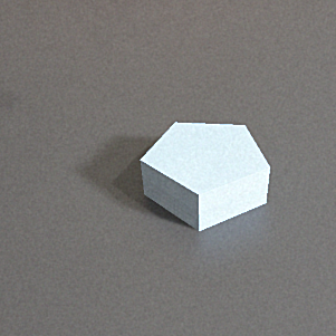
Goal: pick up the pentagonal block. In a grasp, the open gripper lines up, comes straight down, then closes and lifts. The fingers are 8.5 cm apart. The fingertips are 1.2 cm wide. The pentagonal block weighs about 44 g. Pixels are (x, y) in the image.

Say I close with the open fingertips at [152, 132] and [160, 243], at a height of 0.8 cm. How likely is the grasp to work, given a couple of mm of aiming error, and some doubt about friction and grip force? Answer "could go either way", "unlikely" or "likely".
unlikely
